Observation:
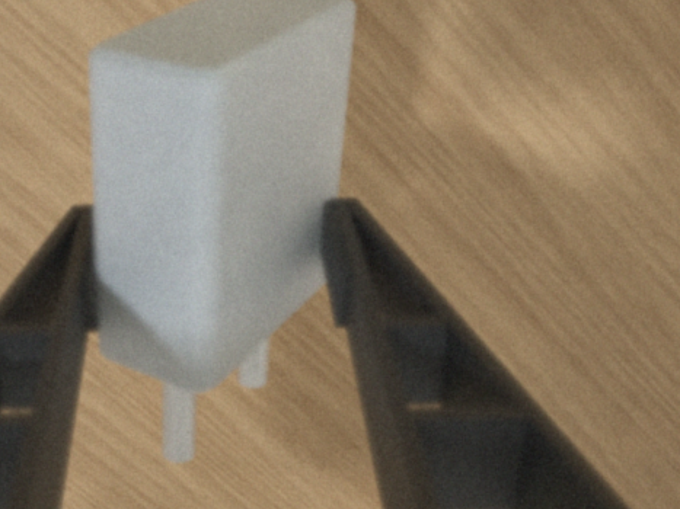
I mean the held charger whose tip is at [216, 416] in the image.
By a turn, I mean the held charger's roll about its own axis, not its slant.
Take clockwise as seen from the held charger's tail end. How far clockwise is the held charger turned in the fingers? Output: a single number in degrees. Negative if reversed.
31
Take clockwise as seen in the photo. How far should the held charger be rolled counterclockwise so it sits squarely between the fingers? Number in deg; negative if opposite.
31
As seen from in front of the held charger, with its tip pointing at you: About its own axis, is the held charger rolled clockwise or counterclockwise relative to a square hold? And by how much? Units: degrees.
counterclockwise, 31°
